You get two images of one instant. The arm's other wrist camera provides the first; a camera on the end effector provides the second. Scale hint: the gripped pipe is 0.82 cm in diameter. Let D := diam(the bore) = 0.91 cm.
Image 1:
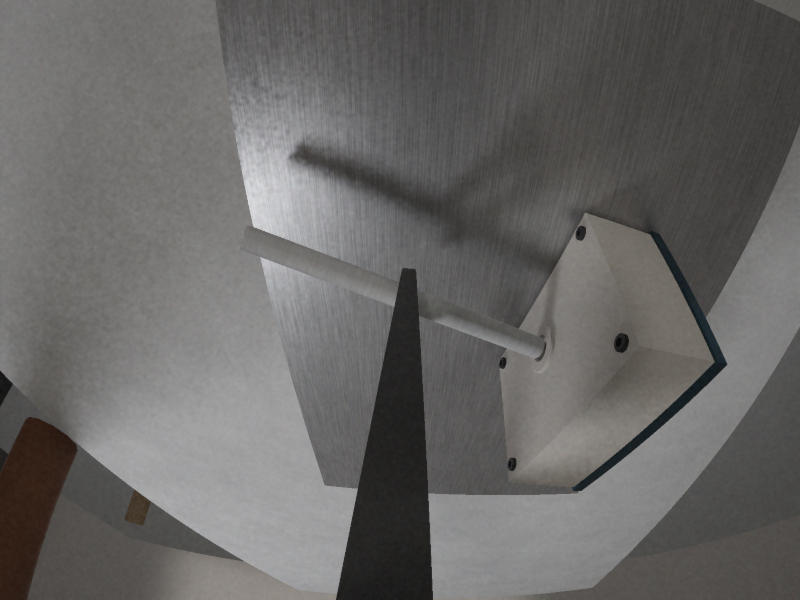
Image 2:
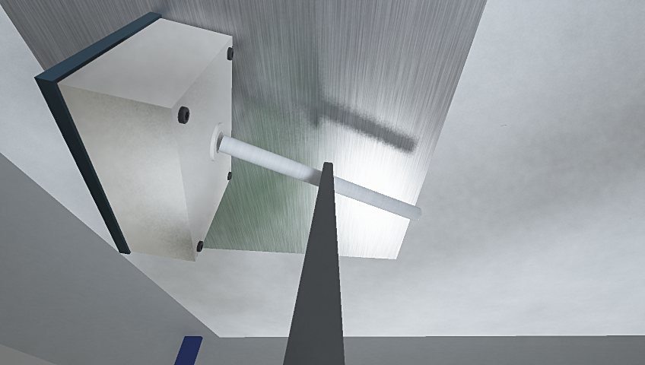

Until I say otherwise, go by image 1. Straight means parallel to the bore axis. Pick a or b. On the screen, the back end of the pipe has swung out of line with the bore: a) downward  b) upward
b

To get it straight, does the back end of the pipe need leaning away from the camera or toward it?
Away from the camera

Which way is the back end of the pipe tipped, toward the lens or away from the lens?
Toward the lens

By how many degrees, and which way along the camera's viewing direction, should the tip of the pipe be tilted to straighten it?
8.2° toward the camera
